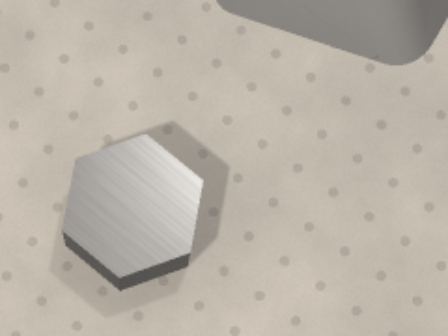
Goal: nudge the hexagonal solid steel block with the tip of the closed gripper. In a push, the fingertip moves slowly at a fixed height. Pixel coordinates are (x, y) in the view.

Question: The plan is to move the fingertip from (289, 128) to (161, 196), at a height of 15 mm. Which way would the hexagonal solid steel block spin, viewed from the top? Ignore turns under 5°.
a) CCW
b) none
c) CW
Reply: b

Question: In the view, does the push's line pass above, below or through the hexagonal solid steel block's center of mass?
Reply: Through it

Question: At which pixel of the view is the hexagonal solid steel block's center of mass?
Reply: (132, 213)

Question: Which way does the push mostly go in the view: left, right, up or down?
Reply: left
